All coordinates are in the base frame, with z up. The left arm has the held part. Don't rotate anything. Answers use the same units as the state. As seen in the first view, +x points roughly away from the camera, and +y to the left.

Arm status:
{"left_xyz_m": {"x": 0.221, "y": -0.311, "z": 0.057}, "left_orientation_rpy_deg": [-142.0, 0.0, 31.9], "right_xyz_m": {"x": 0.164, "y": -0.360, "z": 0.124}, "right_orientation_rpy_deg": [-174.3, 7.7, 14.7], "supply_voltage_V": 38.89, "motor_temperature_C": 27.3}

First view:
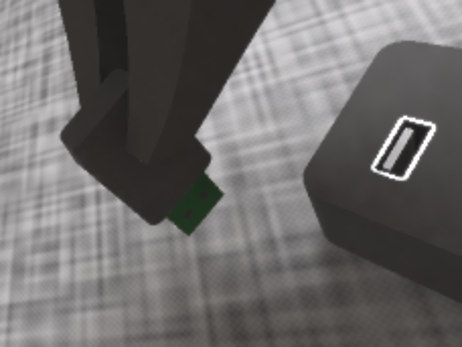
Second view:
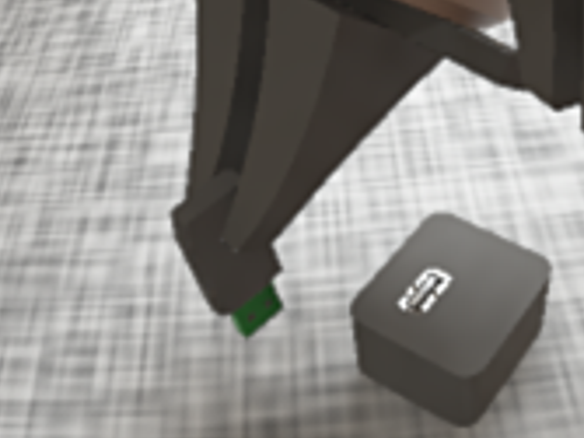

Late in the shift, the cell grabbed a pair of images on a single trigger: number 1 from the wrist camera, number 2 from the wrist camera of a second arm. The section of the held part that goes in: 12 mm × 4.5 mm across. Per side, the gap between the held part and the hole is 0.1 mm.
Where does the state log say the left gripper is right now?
{"x": 0.221, "y": -0.311, "z": 0.057}

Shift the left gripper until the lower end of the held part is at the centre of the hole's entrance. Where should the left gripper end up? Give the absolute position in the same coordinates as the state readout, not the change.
{"x": 0.221, "y": -0.351, "z": 0.055}

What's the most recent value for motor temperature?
27.3 C

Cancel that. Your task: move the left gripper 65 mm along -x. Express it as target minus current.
{"x": -0.065, "y": 0.000, "z": 0.000}
